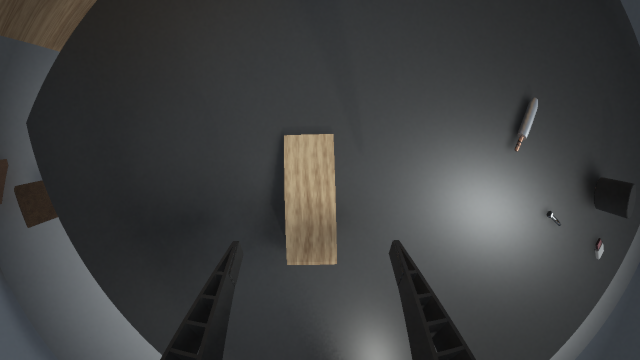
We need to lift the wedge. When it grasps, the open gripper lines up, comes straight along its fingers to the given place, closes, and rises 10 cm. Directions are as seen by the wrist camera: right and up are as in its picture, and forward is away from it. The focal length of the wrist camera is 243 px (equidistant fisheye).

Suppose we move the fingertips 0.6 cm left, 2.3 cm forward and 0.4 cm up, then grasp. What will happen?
It's held firmly, and lifts cleanly.
